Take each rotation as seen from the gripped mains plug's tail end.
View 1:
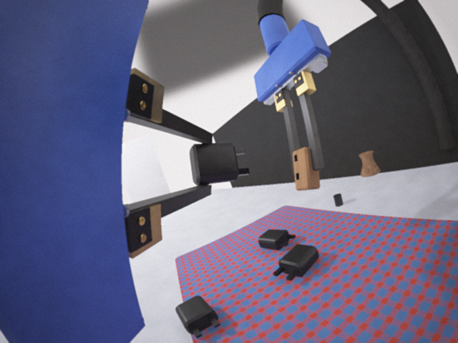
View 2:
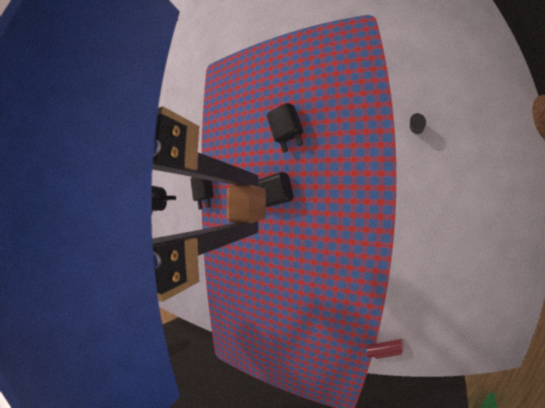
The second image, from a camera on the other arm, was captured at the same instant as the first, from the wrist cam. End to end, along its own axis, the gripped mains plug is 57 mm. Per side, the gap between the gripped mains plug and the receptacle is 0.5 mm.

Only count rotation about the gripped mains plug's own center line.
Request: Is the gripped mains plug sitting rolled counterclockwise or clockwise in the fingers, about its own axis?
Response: counterclockwise

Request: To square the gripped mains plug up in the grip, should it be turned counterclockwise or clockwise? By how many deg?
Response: clockwise, 15 deg
